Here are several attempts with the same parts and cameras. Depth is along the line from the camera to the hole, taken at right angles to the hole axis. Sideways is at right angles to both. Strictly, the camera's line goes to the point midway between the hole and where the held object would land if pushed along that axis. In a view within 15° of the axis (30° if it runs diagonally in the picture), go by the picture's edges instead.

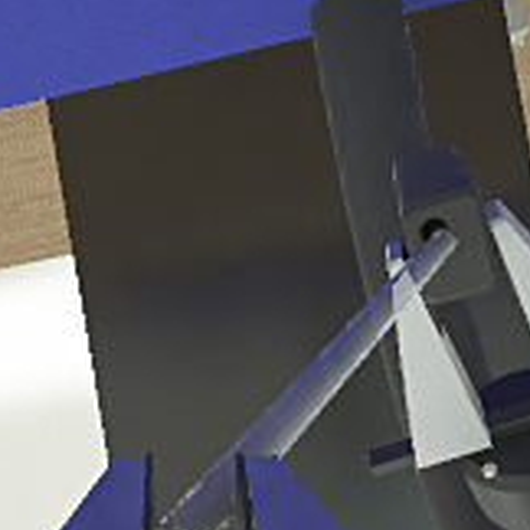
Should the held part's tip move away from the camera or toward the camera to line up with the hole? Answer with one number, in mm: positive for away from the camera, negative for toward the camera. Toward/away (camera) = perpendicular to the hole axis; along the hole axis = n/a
-3
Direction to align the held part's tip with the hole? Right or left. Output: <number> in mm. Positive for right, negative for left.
-1
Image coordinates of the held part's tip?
(442, 242)
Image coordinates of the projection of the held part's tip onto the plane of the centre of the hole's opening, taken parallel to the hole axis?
(441, 238)
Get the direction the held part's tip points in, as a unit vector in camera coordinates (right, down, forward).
[0.47, -0.40, 0.79]
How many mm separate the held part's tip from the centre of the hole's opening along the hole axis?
Unclear at this size: probably 0 to 25 mm. A closer look would settle it.

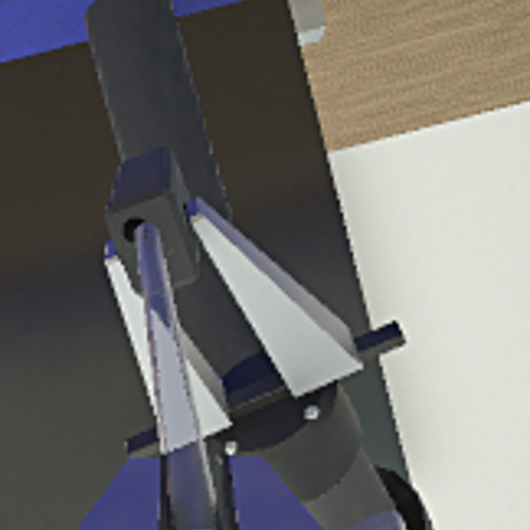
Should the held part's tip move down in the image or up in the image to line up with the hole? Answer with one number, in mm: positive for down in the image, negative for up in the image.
0
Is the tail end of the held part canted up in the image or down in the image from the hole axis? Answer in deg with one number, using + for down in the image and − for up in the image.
0
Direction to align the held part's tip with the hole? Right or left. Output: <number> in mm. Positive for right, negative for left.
-4
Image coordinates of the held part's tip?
(147, 235)
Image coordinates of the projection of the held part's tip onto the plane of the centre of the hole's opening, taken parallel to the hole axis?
(147, 229)
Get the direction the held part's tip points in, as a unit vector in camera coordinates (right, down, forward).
[-0.06, -0.44, 0.90]
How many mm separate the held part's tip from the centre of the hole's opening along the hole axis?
Unclear from nearly end-on: probably 0 to 28 mm. A look from the side would help.

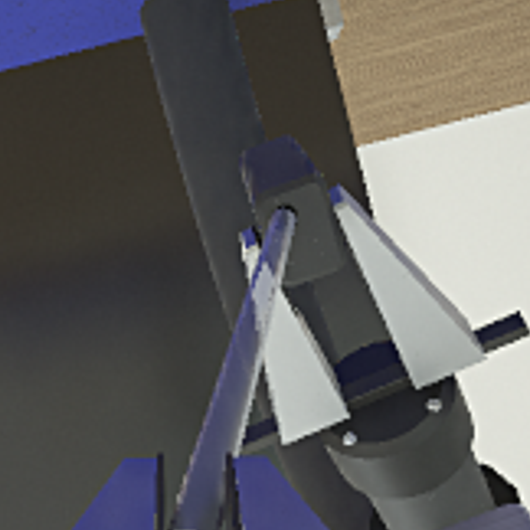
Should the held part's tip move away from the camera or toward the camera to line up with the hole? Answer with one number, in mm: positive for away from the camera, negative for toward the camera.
1
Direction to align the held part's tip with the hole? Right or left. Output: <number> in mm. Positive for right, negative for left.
1
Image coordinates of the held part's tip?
(283, 220)
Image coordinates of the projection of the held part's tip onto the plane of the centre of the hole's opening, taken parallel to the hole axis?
(280, 215)
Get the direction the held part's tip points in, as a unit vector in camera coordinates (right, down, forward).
[0.19, -0.46, 0.87]
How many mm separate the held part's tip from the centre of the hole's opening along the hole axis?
Unclear at this size: probably 0 to 28 mm. A closer look would settle it.

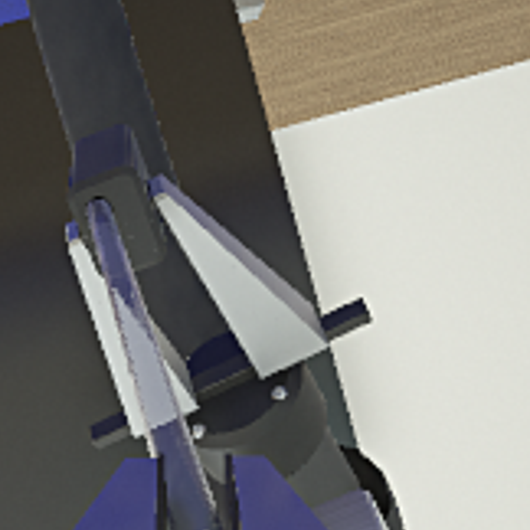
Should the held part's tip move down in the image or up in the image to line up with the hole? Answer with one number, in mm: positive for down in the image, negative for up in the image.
0
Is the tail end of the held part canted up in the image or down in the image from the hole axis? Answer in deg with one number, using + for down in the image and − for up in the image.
2
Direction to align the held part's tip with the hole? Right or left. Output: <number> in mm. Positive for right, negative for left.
0
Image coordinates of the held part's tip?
(98, 210)
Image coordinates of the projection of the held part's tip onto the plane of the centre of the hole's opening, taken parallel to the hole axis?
(98, 210)
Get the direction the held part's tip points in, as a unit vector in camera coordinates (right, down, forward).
[-0.15, -0.48, 0.86]
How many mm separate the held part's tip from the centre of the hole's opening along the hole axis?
Unclear from nearly end-on: probably 0 to 22 mm. A look from the side would help.

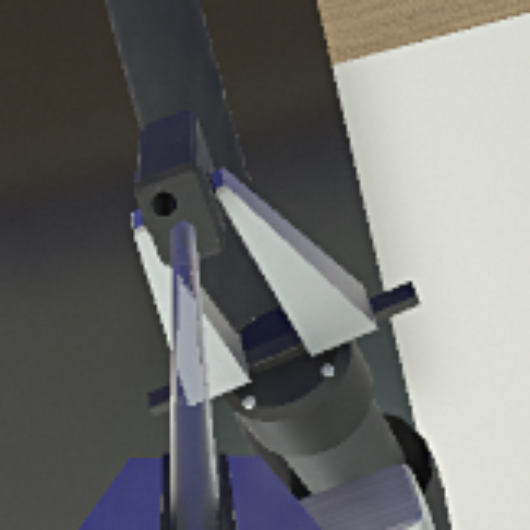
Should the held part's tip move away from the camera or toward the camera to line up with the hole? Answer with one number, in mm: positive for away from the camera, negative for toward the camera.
-3
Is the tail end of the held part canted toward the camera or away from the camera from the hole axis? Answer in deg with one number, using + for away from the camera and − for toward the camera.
-5
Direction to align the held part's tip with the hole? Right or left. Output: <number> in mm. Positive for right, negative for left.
-6
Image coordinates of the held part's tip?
(183, 233)
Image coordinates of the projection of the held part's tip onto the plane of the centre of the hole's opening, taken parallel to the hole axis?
(182, 212)
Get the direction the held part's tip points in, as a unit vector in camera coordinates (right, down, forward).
[0.01, -0.44, 0.90]
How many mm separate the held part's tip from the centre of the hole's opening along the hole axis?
Unclear at this size: probably 11 to 41 mm. A closer look would settle it.

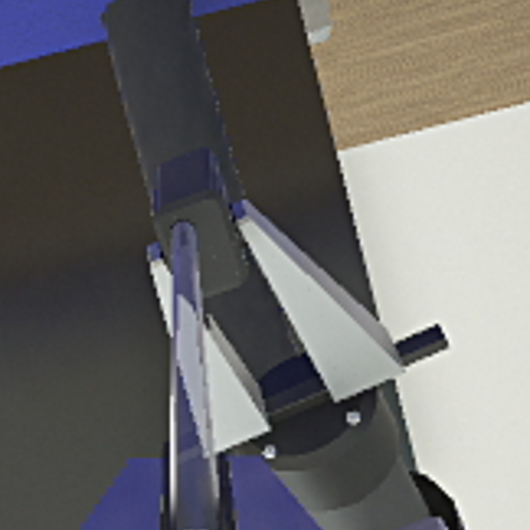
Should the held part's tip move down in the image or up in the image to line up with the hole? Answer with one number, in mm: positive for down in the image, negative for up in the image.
0
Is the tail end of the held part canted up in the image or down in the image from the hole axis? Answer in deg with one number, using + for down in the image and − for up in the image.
0
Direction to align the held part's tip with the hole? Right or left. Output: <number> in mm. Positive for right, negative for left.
0
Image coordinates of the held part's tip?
(183, 233)
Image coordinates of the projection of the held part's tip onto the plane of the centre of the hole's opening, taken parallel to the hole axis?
(183, 233)
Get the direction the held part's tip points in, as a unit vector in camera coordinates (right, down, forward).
[0.01, -0.44, 0.90]
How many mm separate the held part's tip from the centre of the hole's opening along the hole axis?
Unclear from nearly end-on: probably 0 to 22 mm. A look from the side would help.

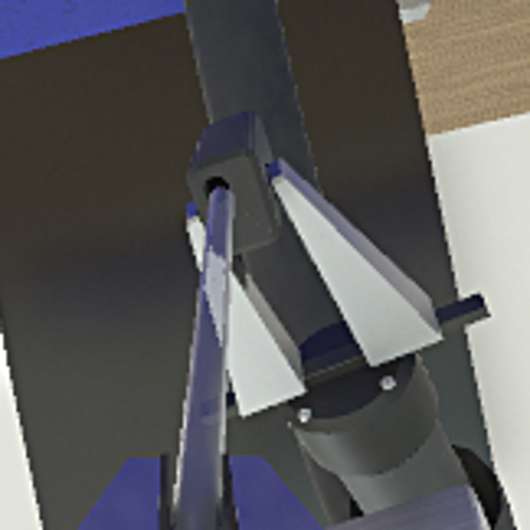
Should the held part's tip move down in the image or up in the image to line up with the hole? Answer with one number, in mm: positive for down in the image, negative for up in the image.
0
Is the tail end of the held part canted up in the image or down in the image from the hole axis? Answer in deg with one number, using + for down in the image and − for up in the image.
3
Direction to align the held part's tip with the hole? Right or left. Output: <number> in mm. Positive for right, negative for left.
-2
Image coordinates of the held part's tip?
(221, 199)
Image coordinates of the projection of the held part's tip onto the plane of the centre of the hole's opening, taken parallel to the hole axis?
(223, 188)
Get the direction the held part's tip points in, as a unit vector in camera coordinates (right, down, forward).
[0.08, -0.50, 0.86]
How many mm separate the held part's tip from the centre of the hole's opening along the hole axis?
Unclear from nearly end-on: probably 6 to 35 mm. A look from the side would help.

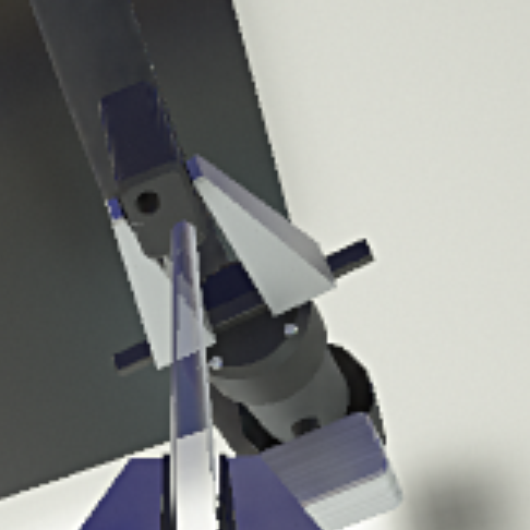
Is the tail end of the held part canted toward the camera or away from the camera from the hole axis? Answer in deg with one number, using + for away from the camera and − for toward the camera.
-16
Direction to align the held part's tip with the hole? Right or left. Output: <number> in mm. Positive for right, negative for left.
-8
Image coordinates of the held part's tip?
(183, 233)
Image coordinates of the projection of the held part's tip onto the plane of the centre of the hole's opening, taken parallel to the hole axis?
(171, 197)
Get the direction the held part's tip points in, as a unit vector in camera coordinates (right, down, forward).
[0.01, -0.44, 0.90]
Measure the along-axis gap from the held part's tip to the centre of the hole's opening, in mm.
23 mm
